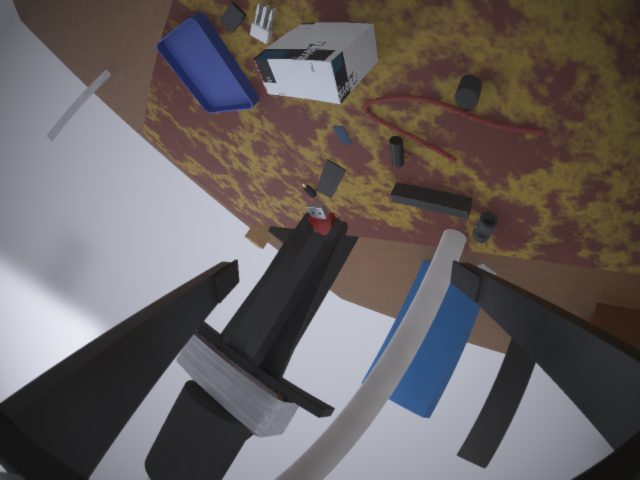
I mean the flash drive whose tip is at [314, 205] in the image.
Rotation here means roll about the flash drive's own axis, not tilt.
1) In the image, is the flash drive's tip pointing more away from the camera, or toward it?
Toward
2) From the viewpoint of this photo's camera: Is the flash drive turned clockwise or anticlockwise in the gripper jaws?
Anticlockwise
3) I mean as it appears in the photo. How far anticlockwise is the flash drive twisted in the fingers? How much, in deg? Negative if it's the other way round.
8
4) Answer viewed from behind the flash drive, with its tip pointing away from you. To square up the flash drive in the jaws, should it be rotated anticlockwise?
Yes
